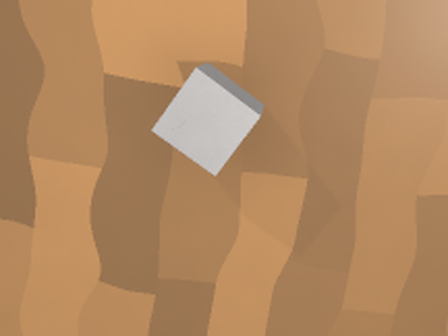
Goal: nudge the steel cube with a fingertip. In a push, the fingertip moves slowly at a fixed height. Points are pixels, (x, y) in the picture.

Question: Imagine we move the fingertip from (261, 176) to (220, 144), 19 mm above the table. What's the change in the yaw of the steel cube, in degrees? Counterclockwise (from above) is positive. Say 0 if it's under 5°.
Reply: -12
